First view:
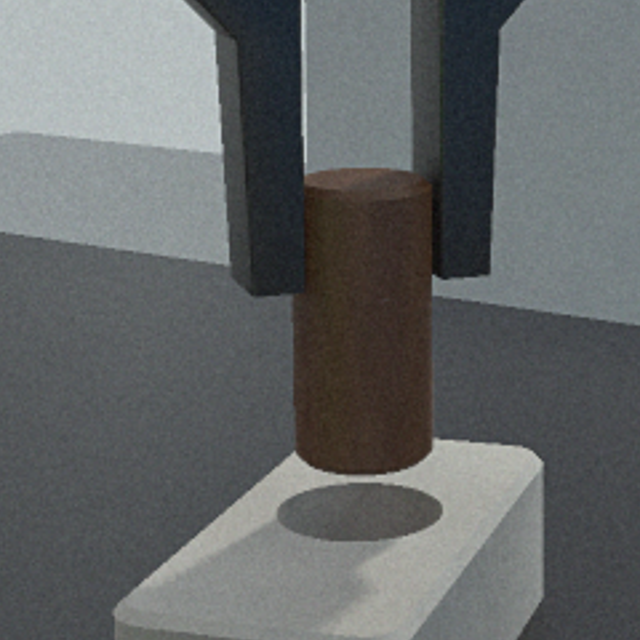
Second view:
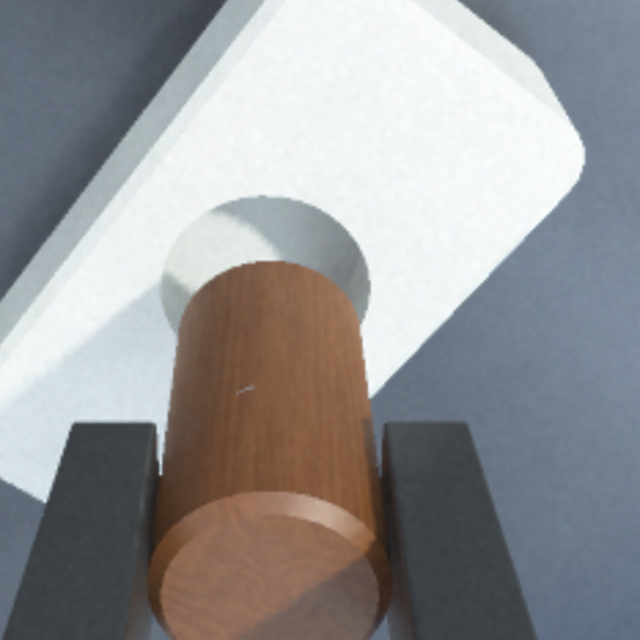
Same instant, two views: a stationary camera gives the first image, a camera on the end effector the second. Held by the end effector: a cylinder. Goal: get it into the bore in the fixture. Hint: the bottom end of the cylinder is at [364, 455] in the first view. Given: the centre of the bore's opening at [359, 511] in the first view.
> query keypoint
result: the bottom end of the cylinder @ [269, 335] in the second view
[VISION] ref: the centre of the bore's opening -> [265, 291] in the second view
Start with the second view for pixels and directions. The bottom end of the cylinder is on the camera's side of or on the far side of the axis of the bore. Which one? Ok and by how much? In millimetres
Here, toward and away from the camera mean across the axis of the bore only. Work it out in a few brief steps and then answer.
The second view: tip at [269, 335], bore at [265, 291]
The first view: tip at [364, 455], bore at [359, 511]
Let g be the gap along the axis, d the offset away from the second view's camera, and s the offset to the right in the second view
s ≈ 0.6 mm
In the second view it looks 5.8 mm out along the axis: 0.49 g + 0.87 d = 5.8
In the first view it looks 9.2 mm out along the axis: 0.94 g - 0.33 d + 0.1 s = 9.2
Solving: g = 10.1 mm, d = 1.0 mm
Final answer: far side, 1.0 mm

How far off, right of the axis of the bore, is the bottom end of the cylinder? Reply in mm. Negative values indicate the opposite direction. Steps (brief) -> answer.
Tip at [269, 335], bore at [265, 291]
Gap along the axis ≈ 10.1 mm
Pushed straight in, it lands at [269, 297]
Its miss has a component of 4.4 px right
Scale that way ≈ 7.33 px/mm
Offset = 4.4 / 7.33 = 0.6 mm
Final answer: 0.6
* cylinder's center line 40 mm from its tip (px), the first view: [361, 225]
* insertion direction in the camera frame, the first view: [0.00, 0.99, 0.13]
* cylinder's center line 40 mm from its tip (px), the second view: [269, 542]
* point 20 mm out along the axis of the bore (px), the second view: [265, 371]
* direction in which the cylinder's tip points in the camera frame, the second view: [0.00, -0.48, 0.88]
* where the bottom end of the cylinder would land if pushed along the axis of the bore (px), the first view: [364, 512]

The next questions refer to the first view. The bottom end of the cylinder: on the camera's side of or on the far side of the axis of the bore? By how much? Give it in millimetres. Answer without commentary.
camera's side, 0.7 mm
